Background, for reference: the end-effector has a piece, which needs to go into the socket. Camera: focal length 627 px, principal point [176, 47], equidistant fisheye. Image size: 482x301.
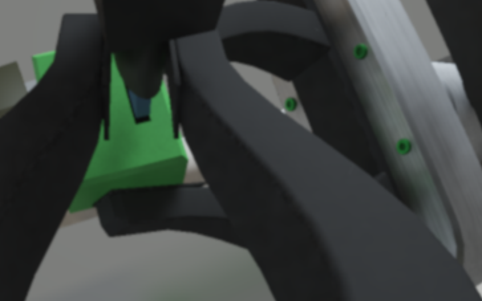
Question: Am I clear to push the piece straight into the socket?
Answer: Yes. It's lined up and straight, so push it straight in.
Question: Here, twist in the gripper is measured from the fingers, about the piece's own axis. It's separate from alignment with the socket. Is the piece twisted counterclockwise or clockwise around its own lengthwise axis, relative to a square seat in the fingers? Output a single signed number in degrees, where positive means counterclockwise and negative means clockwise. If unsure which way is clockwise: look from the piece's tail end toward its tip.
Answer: 13.8
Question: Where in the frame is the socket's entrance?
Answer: [136, 100]
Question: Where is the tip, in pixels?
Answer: [136, 95]
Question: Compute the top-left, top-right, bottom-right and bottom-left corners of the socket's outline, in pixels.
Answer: [122, 81], [138, 77], [151, 120], [135, 124]
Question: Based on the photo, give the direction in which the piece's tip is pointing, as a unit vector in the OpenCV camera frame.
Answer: [-0.06, 0.49, 0.87]
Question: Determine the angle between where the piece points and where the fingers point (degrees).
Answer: 57.3°
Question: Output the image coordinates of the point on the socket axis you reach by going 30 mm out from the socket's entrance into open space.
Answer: [137, 27]
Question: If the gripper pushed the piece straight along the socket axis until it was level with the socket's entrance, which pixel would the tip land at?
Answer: [136, 101]
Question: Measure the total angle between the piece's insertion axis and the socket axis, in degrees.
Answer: 0.2°
